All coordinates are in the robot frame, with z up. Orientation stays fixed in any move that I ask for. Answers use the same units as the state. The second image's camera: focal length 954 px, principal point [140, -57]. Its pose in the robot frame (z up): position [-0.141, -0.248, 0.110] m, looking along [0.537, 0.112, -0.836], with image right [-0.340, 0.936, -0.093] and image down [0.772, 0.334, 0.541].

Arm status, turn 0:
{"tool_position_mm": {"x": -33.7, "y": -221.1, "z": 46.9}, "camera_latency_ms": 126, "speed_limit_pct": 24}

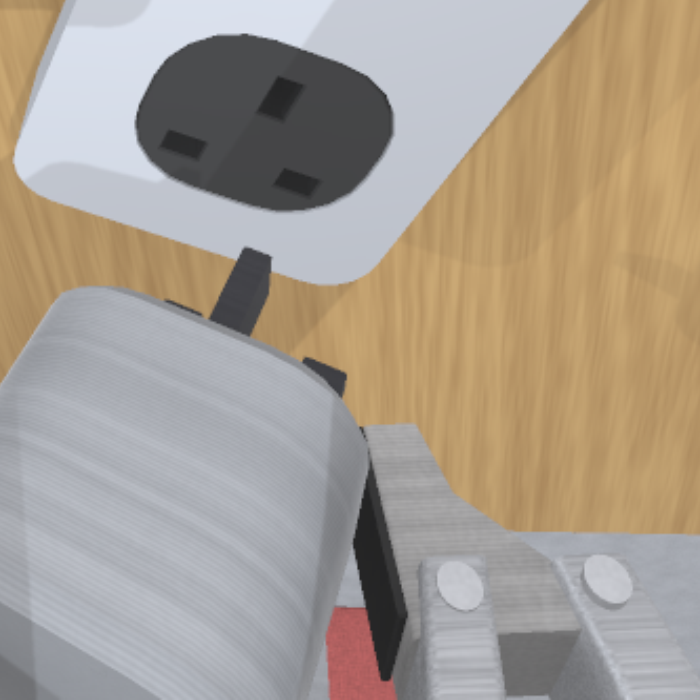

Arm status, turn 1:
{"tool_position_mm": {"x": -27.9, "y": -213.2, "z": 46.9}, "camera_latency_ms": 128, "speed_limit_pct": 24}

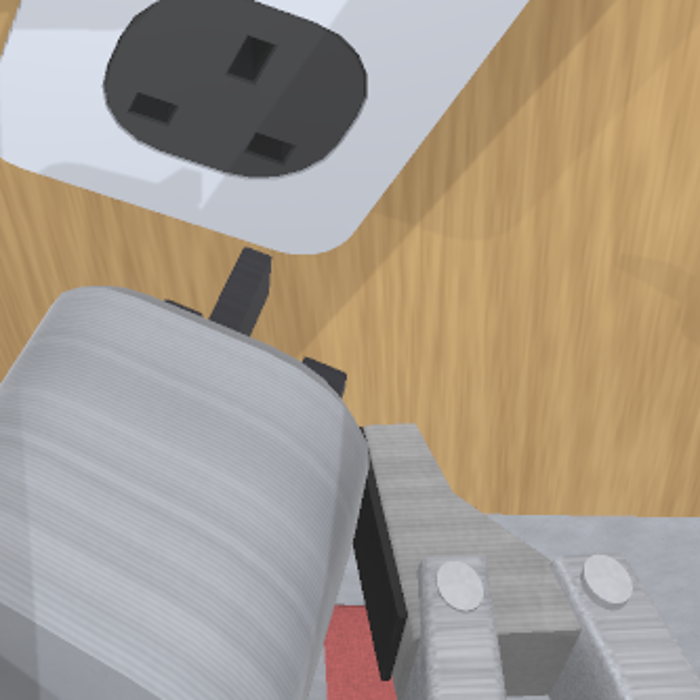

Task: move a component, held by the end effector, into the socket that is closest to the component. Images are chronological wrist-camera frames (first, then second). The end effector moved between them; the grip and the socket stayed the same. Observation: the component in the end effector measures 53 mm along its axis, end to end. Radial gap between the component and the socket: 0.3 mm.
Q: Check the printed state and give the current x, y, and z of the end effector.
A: {"x": -27.9, "y": -213.2, "z": 46.9}
